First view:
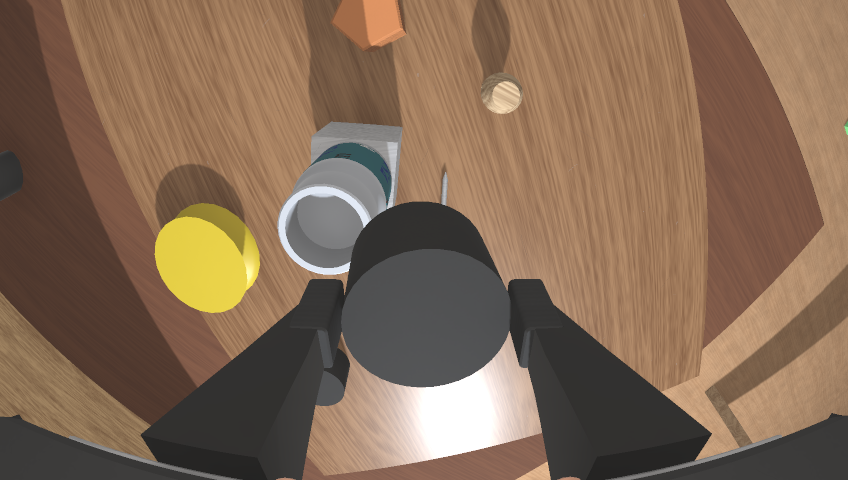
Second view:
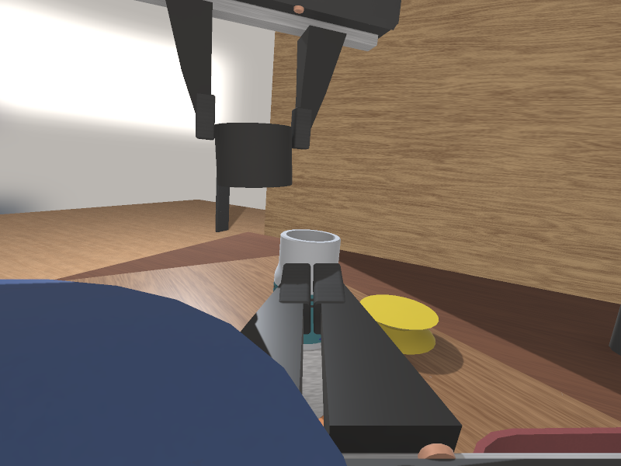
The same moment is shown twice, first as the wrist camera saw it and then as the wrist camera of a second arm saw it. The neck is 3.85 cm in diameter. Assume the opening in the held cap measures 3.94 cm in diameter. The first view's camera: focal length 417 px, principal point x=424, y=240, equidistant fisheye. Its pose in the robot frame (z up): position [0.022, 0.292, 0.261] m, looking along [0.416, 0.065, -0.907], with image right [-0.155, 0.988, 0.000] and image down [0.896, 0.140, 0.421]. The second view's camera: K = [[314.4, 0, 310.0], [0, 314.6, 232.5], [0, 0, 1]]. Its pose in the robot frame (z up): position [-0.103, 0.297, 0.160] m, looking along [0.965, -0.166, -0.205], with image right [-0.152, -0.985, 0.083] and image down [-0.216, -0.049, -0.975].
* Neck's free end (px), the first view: x=324, y=232
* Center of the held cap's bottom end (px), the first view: x=419, y=265
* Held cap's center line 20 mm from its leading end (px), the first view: x=424, y=300
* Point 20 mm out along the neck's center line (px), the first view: x=311, y=255
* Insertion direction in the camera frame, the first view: [0.00, -0.42, 0.91]
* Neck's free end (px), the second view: x=310, y=235
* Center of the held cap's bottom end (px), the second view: x=255, y=184
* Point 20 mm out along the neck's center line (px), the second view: x=313, y=204
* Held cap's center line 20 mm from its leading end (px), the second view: x=254, y=148
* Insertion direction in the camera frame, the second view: [-0.08, 0.98, 0.21]
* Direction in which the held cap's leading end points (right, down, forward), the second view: [-0.01, 0.97, 0.23]
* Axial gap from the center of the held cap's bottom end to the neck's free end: 0.0301 m
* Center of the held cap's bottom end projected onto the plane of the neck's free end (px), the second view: x=253, y=235
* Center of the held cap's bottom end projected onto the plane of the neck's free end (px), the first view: x=420, y=227
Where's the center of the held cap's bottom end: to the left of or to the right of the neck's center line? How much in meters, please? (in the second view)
0.0355 m left
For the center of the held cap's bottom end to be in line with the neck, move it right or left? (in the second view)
Right
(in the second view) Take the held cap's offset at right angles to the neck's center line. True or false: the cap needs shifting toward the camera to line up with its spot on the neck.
False
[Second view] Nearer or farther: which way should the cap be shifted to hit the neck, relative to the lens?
Farther
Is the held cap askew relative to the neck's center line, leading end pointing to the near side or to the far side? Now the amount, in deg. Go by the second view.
1° to the far side
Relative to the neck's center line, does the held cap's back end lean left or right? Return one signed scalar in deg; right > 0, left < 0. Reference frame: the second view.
-4
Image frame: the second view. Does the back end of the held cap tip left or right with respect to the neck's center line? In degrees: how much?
4° left
